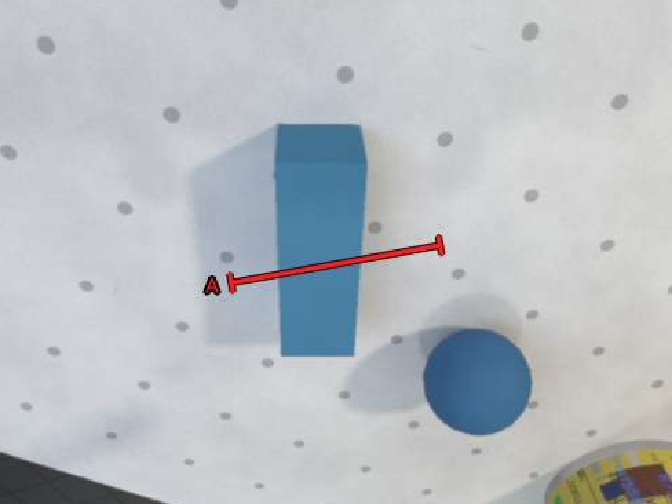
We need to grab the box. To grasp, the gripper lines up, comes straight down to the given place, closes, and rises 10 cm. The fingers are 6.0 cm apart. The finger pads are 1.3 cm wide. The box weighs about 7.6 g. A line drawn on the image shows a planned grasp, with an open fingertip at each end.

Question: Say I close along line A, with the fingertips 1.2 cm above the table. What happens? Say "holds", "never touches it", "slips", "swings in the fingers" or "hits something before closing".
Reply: holds
